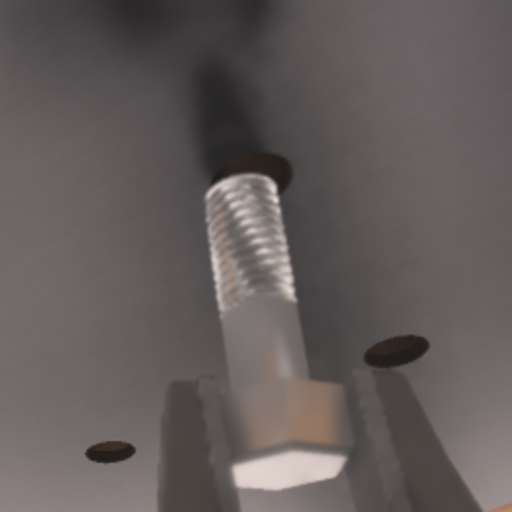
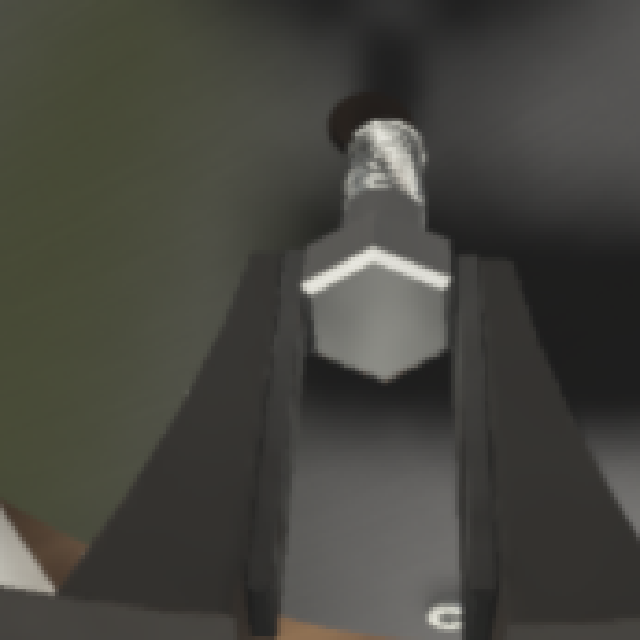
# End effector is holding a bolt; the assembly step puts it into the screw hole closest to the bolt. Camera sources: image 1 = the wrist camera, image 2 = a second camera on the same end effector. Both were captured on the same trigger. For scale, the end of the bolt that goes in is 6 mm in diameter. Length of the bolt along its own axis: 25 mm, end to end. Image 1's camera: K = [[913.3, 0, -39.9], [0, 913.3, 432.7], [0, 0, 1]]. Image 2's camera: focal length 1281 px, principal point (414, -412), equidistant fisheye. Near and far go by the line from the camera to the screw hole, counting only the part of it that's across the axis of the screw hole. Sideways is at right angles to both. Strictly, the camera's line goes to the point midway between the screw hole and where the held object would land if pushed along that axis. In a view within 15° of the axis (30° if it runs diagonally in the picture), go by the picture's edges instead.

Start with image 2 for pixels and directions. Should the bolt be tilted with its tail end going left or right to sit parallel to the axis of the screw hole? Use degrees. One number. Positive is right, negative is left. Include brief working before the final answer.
Tip at (387, 150)
20 mm back along its center line: (381, 280)
If it were straight, that would be at (381, 306)
The difference has a component of 1.9 px left
At about 15.14 px/mm, that's 1.9 / 15.14 = 0.1 mm
Its tail end leans asin(0.1 / 20) = 0° that way
Answer: 0

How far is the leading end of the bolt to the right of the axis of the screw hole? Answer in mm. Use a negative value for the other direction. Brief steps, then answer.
Tip at (387, 150), screw hole at (370, 127)
Gap along the axis ≈ 2.0 mm
Pushed straight in, it lands at (387, 137)
Its miss has a component of 17.8 px right
Scale that way ≈ 12.32 px/mm
Offset = 17.8 / 12.32 = 1.4 mm
Answer: 1.4

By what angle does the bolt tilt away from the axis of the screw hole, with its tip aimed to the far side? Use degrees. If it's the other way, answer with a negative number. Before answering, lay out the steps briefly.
If it were straight, the bolt would be seen about 33° from end-on
It's seen about 27° from end-on
Its tail end leans 33 - 27 = 6° to the near side, so its tip points to the far side
Answer: 6

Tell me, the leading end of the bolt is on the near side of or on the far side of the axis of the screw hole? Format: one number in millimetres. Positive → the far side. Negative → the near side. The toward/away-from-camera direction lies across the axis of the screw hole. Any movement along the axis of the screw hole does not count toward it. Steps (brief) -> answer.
Image 2: tip at (387, 150), screw hole at (370, 127)
Image 1: tip at (239, 193), screw hole at (251, 181)
Let g be the gap along the axis, d the offset away from image 2's camera, and s the offset to the right in image 2
s ≈ 1.4 mm
In image 2 it looks 1.8 mm out along the axis: 0.54 g + 0.84 d - 0.01 s = 1.8
In image 1 it looks 0.7 mm out along the axis: 0.76 g - 0.61 d - 0.2 s = 0.7
Solving: g = 2.0 mm, d = 0.9 mm
Answer: 0.9
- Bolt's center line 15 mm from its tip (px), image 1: (264, 352)
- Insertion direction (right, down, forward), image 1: [-0.01, -0.89, 0.46]
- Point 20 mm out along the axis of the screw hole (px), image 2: (361, 278)
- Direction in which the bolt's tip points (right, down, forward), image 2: [0.00, -0.03, 1.00]
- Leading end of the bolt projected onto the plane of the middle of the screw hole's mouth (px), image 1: (236, 175)
